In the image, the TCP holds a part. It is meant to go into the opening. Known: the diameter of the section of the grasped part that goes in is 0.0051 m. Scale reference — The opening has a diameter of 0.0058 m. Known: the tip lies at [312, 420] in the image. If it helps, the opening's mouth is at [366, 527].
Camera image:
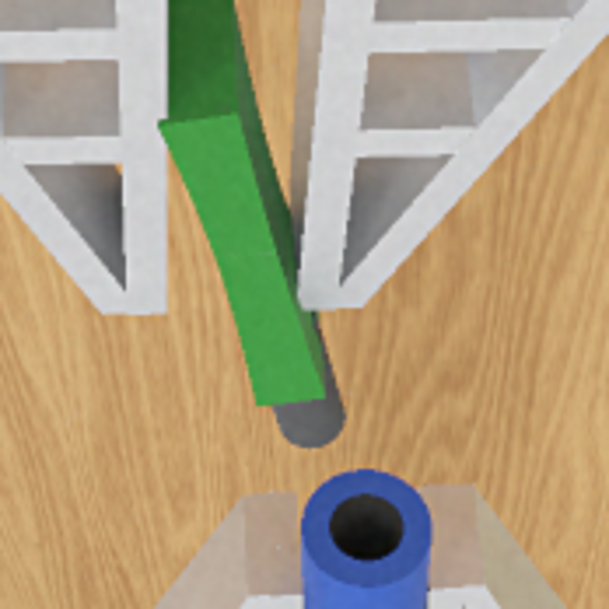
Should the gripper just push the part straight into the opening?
Not yet. Swing the part's rear end 9° to the right, pivoting on its tip. Move the part 4.2 mm to the right and 3.3 mm nearer to the camera. Then slide it straight in.
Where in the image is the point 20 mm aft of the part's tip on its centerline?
[263, 267]
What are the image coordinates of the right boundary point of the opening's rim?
[404, 528]
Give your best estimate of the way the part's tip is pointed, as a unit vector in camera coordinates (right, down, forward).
[0.23, 0.60, 0.77]
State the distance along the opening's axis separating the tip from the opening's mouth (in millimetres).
10.5 mm
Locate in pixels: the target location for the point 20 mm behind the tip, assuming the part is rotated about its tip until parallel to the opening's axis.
[312, 273]
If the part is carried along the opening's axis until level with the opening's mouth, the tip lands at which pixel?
[312, 487]
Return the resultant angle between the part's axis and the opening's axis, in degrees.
10°
